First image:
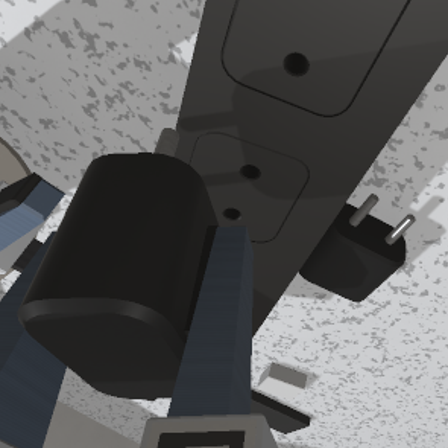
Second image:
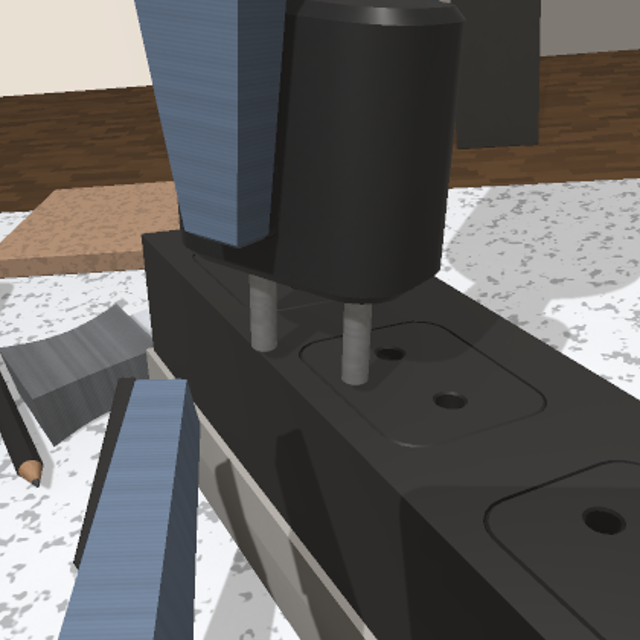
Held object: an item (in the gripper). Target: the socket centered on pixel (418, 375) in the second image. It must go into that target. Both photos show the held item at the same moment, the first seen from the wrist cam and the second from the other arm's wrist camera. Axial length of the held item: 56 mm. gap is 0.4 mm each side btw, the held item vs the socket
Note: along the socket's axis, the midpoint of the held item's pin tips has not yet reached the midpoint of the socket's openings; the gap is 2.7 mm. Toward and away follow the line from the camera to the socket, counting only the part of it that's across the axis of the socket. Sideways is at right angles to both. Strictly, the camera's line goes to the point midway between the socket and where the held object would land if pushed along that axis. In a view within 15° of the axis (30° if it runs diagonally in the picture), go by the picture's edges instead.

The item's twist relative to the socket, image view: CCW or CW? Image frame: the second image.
CCW
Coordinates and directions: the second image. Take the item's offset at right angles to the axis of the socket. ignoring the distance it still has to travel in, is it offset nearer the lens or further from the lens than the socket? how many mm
nearer the lens, 2.7 mm
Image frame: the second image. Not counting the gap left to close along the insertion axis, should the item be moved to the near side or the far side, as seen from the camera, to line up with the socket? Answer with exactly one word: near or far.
far
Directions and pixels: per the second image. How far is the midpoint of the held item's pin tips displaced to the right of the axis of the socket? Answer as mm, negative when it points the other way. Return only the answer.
-19.1
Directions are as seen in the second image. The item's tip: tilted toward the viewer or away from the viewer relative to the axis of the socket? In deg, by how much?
0°
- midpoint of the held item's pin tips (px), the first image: [181, 163]
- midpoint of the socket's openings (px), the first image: [240, 194]
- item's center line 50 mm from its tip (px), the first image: [131, 335]
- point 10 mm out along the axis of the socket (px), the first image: [236, 220]
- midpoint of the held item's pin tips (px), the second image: [308, 363]
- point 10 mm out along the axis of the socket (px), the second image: [423, 323]
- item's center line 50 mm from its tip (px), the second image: [311, 40]
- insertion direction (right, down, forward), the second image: [-0.06, 0.85, 0.52]
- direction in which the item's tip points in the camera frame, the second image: [-0.07, 0.85, 0.52]
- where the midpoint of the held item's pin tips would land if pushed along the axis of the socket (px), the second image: [308, 377]
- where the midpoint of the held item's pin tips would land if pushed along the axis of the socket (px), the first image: [183, 156]
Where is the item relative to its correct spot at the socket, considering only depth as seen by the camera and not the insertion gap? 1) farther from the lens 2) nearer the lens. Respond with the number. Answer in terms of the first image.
2
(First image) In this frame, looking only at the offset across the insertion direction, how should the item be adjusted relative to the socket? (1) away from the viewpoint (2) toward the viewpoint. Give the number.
1
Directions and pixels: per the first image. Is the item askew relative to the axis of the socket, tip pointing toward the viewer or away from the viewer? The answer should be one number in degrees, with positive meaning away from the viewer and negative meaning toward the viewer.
0
